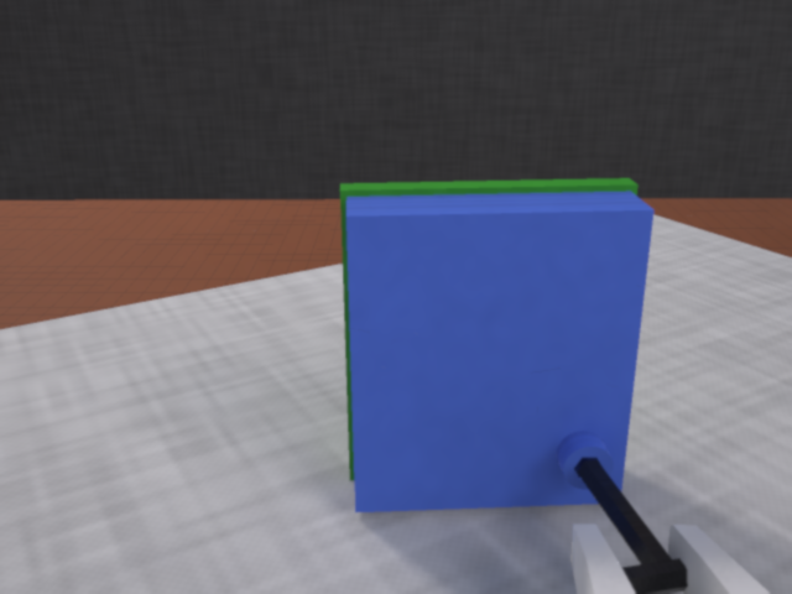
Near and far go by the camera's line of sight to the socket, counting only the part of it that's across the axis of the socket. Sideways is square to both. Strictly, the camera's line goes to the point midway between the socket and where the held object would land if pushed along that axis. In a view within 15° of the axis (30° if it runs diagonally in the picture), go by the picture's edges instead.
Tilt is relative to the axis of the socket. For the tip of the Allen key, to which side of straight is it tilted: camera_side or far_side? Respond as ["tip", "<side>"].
["tip", "camera_side"]
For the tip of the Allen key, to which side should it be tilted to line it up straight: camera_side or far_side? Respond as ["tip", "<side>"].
["tip", "far_side"]
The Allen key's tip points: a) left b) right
a
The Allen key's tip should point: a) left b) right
b
